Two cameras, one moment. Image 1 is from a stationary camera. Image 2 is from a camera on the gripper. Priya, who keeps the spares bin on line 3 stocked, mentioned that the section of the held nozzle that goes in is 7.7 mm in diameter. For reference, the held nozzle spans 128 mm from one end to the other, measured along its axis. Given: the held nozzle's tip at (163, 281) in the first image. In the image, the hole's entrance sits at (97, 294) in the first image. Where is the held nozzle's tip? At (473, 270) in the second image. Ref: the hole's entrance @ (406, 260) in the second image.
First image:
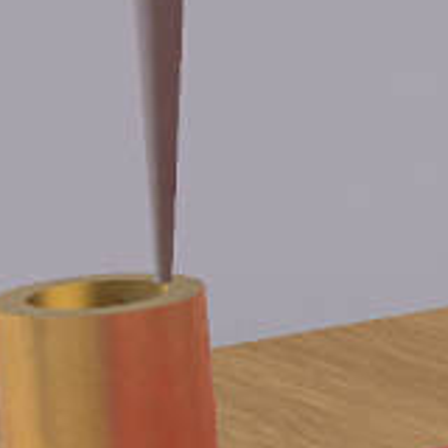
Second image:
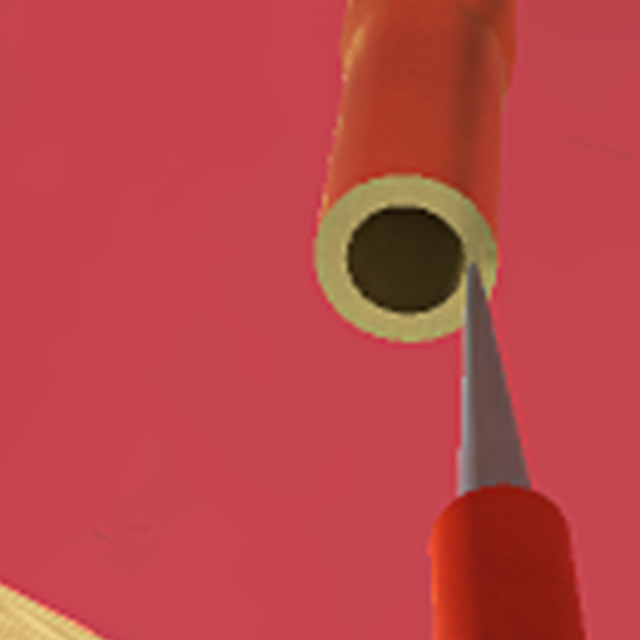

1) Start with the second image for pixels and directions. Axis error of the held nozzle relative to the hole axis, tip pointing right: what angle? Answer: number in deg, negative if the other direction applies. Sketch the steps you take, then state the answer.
Tip at (473, 270)
50 mm back along its center line: (499, 529)
If it were straight, that would be at (460, 531)
The difference has a component of 38.6 px right
At about 11.02 px/mm, that's 38.6 / 11.02 = 3.5 mm
Its rear end leans asin(3.5 / 50) = 4° that way, so its tip points left
Final answer: -4

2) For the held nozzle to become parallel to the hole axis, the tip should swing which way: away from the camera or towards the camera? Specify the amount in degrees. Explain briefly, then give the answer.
Tip at (473, 270)
50 mm back along its center line: (499, 529)
If it were straight, that would be at (460, 531)
The difference has a component of 4.4 px towards the camera
At about 9.06 px/mm, that's 4.4 / 9.06 = 0.5 mm
Its rear end leans asin(0.5 / 50) = 1° that way, so its tip points away from the camera
Final answer: towards, 1°

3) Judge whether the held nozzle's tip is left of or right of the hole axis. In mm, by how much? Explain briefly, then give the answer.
Tip at (473, 270), hole at (406, 260)
Gap along the axis ≈ 1.4 mm
Pushed straight in, it lands at (473, 264)
Its miss has a component of 67.7 px right
Scale that way ≈ 9.08 px/mm
Offset = 67.7 / 9.08 = 7.5 mm
Final answer: right, 7.5 mm

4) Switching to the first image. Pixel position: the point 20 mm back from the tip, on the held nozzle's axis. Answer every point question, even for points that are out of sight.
(159, 67)

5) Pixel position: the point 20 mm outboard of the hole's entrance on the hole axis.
(77, 81)

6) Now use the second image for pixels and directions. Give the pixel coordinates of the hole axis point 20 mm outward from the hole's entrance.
(396, 352)

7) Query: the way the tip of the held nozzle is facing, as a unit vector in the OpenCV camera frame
[-0.08, -0.64, 0.77]

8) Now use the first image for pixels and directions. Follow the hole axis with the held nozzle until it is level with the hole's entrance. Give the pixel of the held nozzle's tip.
(165, 296)
